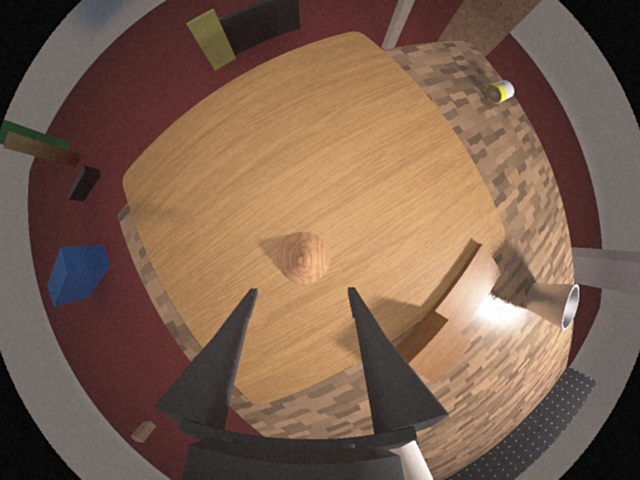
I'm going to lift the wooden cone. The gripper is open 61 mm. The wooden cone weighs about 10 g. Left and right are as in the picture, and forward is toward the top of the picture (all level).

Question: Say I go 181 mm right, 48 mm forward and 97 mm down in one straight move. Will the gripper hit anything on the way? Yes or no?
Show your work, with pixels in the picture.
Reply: Path of the gripper's tip: (302, 290) to (449, 227)
Height above the table: 73 mm to -24 mm
After 157 mm, a finger hits the table at (451, 237).
Answer: Yes
